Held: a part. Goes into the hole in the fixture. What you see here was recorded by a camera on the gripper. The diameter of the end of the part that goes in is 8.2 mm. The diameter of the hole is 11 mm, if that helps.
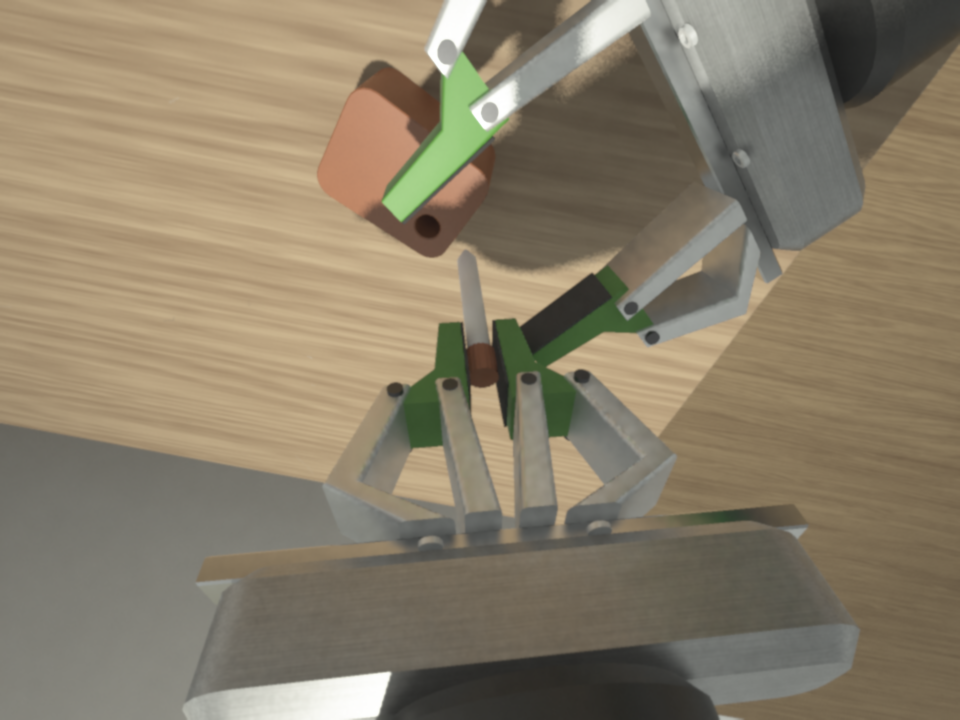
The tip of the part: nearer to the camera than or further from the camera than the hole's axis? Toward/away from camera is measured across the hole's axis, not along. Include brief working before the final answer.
Tip at [465, 251], hole at [427, 227]
Gap along the axis ≈ 2.8 mm
Pushed straight in, it lands at [466, 248]
Its miss has a component of 6.3 px further from the camera
Scale that way ≈ 2.04 px/mm
Offset = 6.3 / 2.04 = 3.1 mm
So: further
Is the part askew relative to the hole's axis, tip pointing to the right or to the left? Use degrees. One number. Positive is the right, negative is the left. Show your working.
Tip at [465, 251]
50 mm back along its center line: [476, 330]
If it were straight, that would be at [447, 323]
The difference has a component of 30.0 px to the right
At about 2.8 px/mm, that's 30.0 / 2.8 = 10.7 mm
Its back end leans asin(10.7 / 50) = 12° that way, so its tip points to the left
So: -12
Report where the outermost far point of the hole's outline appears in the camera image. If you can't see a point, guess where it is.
[424, 238]
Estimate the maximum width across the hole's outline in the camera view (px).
26 px
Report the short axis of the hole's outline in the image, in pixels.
22 px
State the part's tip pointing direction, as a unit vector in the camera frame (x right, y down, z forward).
[-0.09, -0.73, 0.68]
